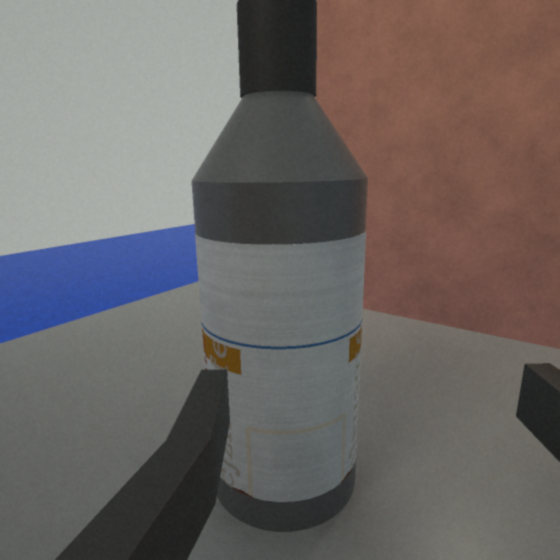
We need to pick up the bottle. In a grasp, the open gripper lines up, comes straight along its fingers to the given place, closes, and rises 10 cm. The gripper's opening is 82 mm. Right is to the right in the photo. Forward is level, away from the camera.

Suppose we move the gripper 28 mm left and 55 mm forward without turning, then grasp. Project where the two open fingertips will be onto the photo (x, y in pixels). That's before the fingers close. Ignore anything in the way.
(177, 323) and (377, 320)

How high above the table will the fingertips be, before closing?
79 mm

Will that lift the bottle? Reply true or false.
true

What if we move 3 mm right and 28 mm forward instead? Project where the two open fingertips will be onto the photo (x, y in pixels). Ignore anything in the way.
(247, 351) and (482, 347)

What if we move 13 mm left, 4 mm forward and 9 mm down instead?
(187, 415) and (463, 410)

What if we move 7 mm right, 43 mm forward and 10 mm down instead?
(260, 359) and (470, 355)

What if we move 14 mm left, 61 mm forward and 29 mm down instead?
(217, 379) and (401, 375)
